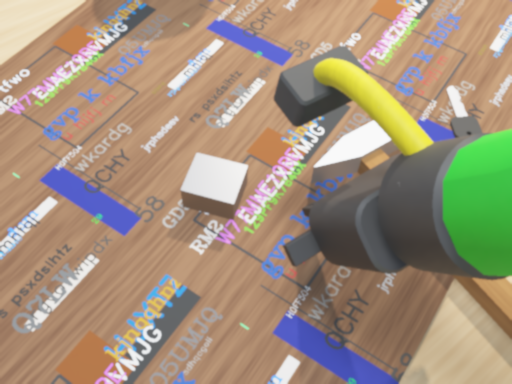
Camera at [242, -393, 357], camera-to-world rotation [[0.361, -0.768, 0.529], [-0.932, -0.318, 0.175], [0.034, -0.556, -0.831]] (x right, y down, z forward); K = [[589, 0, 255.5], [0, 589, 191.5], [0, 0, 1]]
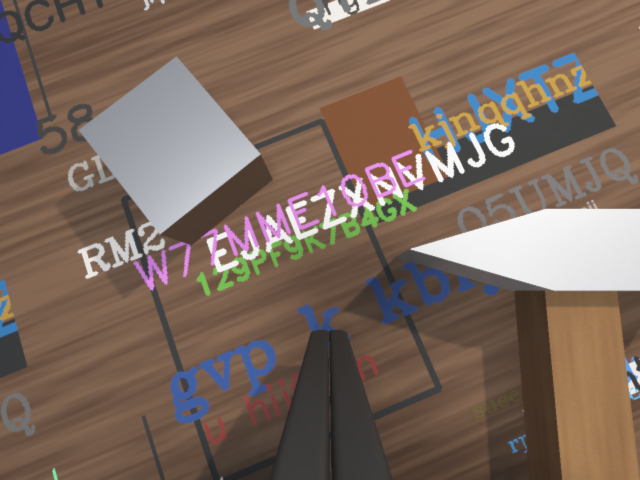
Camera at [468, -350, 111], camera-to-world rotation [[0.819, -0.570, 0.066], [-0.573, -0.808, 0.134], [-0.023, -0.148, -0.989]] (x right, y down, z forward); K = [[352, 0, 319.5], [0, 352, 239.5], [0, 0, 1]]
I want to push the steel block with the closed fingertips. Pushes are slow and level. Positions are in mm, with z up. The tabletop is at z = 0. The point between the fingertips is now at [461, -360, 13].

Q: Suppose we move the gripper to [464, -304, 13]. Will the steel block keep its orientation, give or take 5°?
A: No

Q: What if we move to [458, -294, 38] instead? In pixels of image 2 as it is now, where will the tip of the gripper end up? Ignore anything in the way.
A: [149, 109]

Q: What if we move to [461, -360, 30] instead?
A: [328, 346]
